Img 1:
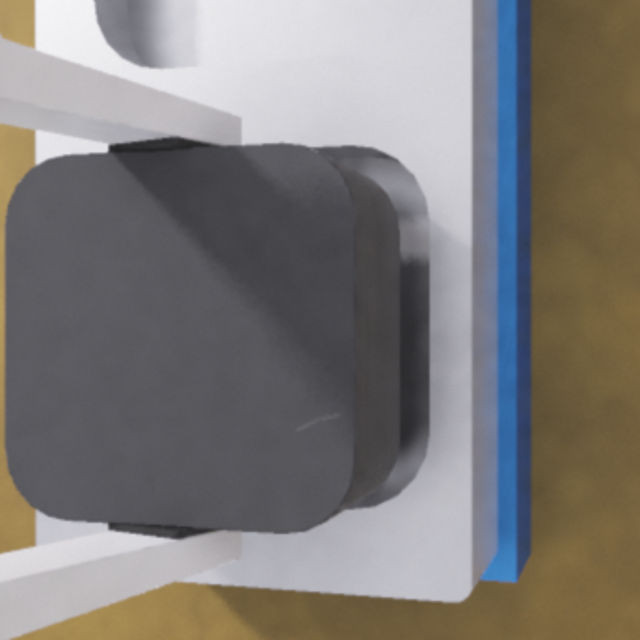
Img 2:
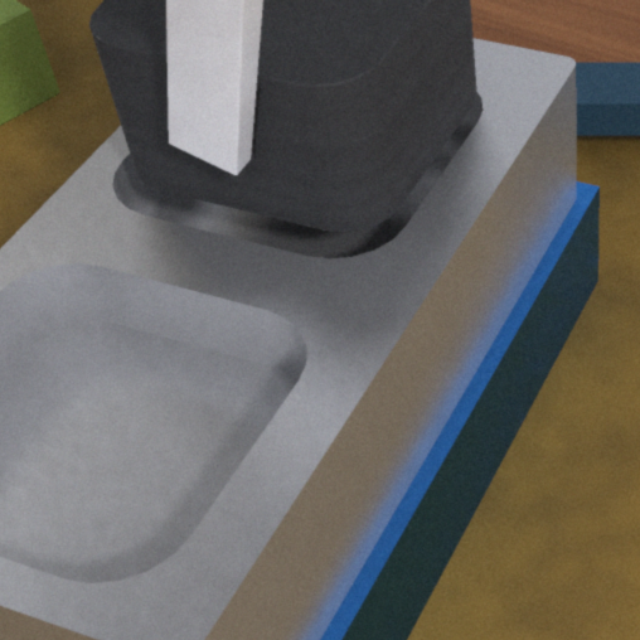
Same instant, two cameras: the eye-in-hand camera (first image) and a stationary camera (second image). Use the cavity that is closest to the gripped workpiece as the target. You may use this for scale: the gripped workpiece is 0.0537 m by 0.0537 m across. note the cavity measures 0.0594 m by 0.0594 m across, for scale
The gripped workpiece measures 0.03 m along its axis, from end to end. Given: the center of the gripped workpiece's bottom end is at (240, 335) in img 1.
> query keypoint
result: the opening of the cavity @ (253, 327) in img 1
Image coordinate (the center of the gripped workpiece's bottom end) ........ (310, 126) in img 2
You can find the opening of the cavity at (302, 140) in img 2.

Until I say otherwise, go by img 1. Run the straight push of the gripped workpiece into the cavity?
Yes. It's lined up and straight, so slide it straight in.
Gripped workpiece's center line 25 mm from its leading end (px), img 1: (183, 337)
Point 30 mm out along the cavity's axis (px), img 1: (186, 327)
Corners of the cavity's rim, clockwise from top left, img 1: (93, 158), (429, 140), (429, 513), (93, 496)
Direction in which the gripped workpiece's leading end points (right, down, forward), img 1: [0.32, 0.00, 0.95]
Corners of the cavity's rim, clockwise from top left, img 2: (244, 32), (503, 85), (373, 272), (85, 200)
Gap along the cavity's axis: 2.5 mm
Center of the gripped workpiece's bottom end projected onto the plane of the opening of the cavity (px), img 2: (312, 138)
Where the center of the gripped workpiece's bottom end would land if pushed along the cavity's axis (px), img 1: (245, 335)

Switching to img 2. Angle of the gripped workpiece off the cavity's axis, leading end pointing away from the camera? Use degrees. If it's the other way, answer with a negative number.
0
